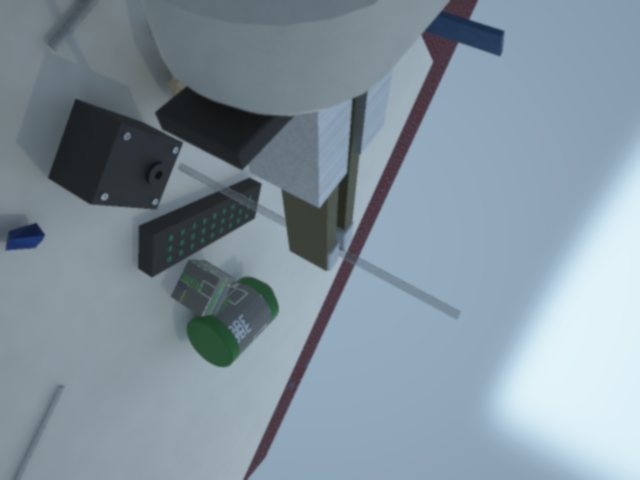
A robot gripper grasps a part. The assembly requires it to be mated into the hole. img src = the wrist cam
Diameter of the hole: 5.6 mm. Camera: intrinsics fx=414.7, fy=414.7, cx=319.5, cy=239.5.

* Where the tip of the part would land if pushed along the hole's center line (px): [165, 158]
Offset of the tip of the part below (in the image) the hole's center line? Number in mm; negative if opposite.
-10.1
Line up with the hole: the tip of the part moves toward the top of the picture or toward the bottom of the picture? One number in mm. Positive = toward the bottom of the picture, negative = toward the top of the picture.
10.1
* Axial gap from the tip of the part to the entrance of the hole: 11.7 mm
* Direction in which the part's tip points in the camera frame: [-0.85, -0.45, 0.29]
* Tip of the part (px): [180, 166]
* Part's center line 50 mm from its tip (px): [252, 205]
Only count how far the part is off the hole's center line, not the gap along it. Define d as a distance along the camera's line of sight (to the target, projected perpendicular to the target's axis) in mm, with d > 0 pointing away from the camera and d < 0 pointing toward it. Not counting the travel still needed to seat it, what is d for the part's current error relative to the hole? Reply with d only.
-2.3
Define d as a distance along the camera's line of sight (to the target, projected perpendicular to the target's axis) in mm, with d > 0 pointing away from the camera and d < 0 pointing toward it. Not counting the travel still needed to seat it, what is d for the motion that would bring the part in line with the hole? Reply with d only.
2.3
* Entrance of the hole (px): [158, 175]
